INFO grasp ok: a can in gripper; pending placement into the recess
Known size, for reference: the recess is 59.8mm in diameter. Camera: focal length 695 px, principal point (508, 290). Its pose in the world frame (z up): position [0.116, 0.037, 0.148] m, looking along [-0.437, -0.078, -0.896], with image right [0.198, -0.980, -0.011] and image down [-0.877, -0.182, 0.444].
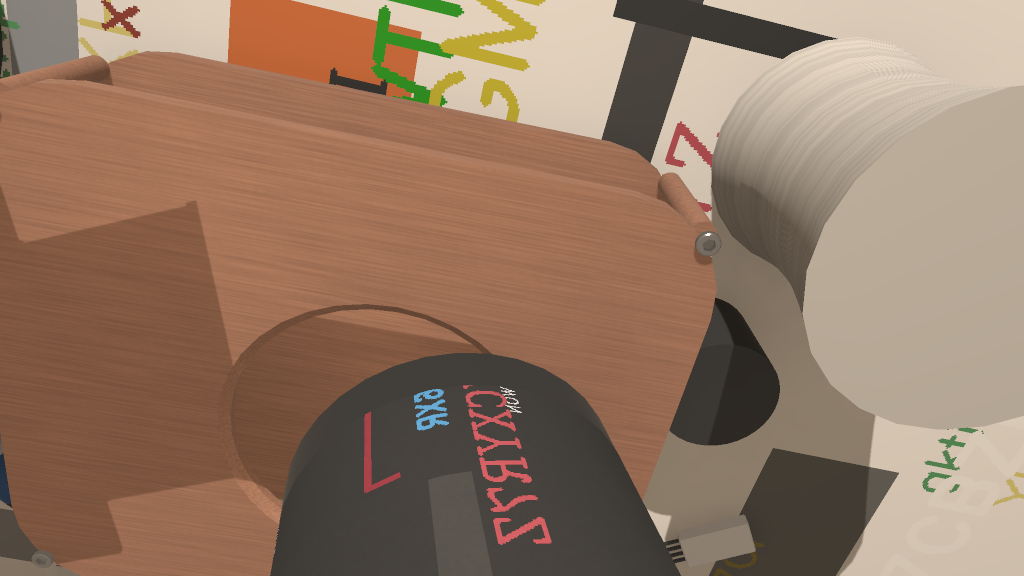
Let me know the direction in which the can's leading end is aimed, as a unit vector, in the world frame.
[-0.07, 0.18, -0.98]

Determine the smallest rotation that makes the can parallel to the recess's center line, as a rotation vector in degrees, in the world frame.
[-10, -4, 0]

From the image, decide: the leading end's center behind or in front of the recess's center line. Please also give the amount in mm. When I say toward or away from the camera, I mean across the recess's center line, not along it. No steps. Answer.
5.5 mm in front

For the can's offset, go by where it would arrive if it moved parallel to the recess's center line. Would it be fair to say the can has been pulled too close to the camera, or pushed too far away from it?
pulled

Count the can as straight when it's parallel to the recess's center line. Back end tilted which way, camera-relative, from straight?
Toward the camera.

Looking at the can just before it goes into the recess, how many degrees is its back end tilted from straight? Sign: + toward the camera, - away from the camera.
+4°

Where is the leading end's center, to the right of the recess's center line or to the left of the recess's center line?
right

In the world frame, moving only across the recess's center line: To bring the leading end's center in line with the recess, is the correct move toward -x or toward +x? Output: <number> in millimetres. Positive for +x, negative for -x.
-5.2

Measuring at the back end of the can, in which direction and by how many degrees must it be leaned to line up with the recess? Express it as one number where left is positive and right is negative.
+10°

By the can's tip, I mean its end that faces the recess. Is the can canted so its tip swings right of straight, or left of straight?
Left

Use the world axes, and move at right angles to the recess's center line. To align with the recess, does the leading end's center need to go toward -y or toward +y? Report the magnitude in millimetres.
16.1 mm +y

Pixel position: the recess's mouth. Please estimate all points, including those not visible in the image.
(377, 444)

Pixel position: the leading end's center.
(454, 488)

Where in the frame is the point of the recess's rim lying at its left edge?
(227, 417)

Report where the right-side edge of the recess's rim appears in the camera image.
(521, 469)

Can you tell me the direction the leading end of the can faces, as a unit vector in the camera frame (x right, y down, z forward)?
[-0.18, -0.41, 0.89]

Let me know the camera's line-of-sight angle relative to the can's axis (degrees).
41

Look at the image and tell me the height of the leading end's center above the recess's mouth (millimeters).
14.8

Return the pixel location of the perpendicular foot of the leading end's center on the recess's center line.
(362, 496)

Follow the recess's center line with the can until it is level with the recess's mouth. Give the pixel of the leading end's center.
(460, 437)
